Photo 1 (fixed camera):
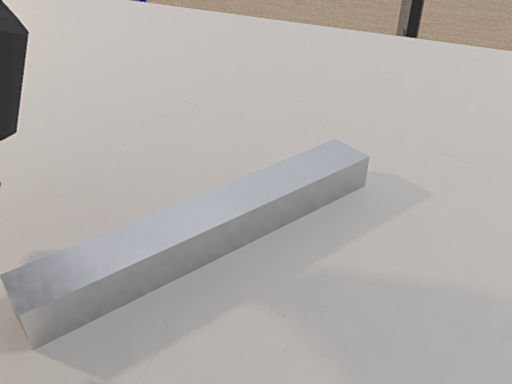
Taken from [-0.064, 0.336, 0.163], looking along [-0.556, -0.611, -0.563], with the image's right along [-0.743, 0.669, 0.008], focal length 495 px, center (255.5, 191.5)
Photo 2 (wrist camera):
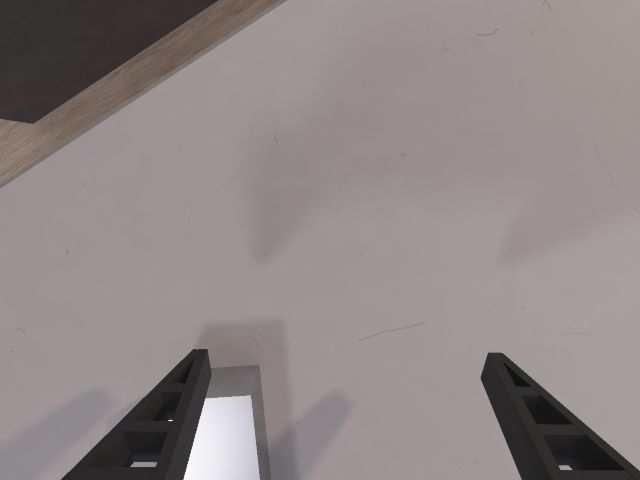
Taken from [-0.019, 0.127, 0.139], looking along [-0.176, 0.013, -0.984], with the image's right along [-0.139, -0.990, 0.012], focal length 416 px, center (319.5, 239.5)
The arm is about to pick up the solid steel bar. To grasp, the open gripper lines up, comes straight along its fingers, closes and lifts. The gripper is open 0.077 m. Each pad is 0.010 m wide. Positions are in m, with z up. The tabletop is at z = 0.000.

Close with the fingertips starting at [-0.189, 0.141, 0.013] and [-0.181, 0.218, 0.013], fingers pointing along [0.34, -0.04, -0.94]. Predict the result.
It's held firmly, and lifts cleanly.
